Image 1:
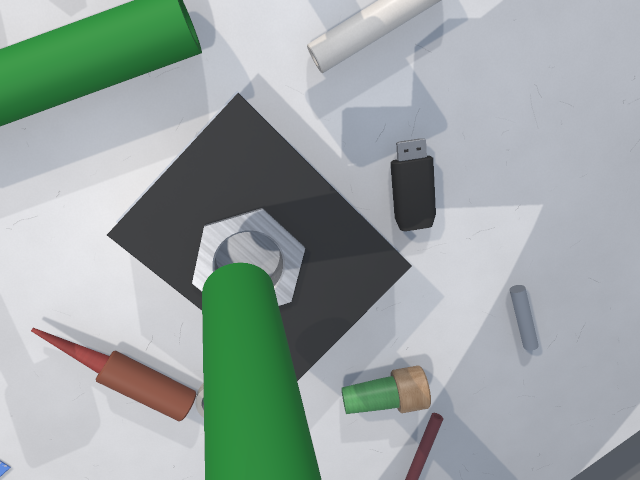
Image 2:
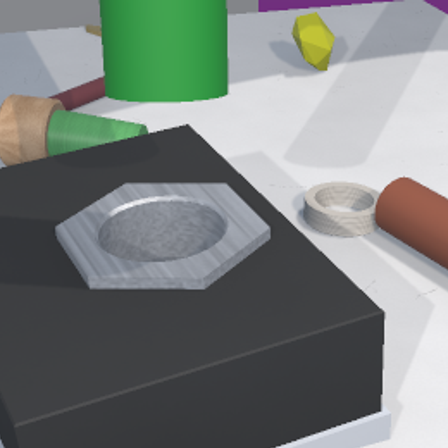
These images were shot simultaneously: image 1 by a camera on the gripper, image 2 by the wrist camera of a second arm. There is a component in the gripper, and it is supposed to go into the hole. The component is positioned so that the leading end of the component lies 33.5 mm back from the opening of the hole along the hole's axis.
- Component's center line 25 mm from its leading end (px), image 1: (244, 336)
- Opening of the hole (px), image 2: (161, 227)

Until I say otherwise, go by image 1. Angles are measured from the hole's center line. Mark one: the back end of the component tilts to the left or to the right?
right

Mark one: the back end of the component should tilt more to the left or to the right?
left

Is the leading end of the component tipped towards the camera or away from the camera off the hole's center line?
Towards

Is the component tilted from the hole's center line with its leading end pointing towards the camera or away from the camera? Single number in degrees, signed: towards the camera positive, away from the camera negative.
15
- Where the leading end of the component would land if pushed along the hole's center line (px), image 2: (181, 229)
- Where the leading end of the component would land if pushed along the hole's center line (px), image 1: (237, 266)

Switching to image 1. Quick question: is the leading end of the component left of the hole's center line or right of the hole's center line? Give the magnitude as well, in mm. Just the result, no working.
5 mm left

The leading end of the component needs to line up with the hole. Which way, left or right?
Right
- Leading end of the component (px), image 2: (167, 93)
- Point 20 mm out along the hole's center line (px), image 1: (250, 280)
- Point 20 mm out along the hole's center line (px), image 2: (152, 149)
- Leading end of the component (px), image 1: (238, 293)
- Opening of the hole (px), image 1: (249, 265)

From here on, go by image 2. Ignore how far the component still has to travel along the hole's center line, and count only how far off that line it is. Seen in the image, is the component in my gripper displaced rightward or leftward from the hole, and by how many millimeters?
Rightward, 5 mm

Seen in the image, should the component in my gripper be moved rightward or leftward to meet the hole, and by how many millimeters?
Leftward, 5 mm
